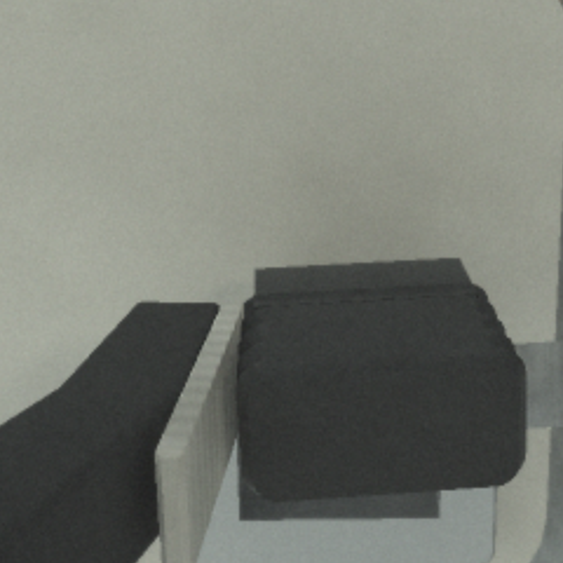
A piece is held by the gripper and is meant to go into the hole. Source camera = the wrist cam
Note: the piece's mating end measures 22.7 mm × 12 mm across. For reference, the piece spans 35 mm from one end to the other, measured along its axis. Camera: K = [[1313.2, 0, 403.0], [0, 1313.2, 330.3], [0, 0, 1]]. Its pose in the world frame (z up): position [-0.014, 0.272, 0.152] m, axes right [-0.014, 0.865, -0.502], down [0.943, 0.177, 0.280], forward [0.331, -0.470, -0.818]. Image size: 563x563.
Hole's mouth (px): (339,468)
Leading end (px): (358,311)
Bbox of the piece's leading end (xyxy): [259, 257, 454, 364]
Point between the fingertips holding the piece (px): (413,357)
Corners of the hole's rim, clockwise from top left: (235,416), (442,414), (440,518), (239,520)
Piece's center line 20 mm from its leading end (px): (372,374)
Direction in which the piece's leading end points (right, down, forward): [-0.10, -0.32, 0.94]
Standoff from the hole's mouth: 3.0 mm
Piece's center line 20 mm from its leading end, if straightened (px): (360,375)
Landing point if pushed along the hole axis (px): (358,303)

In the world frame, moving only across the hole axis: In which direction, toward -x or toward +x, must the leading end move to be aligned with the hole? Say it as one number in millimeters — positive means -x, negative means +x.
-20.8

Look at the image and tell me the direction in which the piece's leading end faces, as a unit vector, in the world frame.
[0.01, -0.59, -0.81]

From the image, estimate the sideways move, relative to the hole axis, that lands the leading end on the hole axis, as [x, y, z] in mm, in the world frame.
[20.8, -1.8, 1.3]

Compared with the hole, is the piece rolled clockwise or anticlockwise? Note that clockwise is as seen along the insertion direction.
Anticlockwise

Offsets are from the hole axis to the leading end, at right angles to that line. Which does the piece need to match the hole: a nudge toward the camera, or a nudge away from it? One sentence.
It needs a nudge away from the camera.

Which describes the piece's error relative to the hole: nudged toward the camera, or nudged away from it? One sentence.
It's nudged toward the camera.

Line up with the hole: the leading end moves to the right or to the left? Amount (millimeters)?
Left, 2.3 mm

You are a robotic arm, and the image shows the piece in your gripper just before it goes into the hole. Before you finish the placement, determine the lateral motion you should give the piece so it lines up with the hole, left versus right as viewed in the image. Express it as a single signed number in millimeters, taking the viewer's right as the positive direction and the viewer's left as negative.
-2.3 mm

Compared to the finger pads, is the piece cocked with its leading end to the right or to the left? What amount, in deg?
Left, 6°

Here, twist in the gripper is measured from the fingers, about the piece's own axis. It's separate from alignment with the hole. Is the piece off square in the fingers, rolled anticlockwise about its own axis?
Yes
